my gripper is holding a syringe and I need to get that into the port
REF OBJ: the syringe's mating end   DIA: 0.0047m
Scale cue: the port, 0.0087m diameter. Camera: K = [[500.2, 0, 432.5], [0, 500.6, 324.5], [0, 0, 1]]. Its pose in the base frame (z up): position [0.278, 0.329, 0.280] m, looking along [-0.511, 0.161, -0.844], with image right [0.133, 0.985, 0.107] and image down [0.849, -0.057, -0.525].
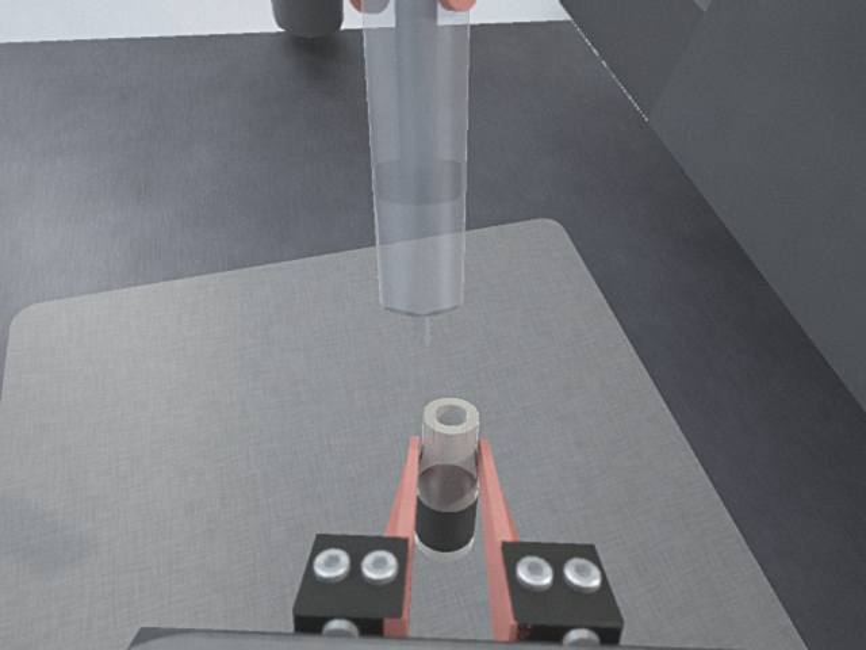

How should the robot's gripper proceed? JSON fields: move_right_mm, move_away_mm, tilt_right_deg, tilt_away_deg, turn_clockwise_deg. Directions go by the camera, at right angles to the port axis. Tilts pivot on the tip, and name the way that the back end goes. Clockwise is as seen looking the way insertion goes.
{"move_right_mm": 7.7, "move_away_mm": -1.9, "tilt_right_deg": 2, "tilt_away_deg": -2, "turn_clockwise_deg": 0}

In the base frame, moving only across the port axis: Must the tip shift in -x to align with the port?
No

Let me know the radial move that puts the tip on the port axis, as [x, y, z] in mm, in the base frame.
[2.9, 7.2, 1.7]

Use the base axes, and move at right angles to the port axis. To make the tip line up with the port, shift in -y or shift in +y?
+y

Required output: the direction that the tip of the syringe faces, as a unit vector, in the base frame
[0.52, 0.03, -0.85]
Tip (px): [422, 343]
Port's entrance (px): [451, 415]
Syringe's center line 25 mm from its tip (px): [420, 242]
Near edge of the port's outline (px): [451, 426]
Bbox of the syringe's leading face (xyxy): [414, 339, 430, 347]
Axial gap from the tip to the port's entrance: 20 mm
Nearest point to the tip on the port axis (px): [454, 349]
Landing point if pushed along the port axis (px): [421, 409]
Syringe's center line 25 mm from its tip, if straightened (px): [424, 243]
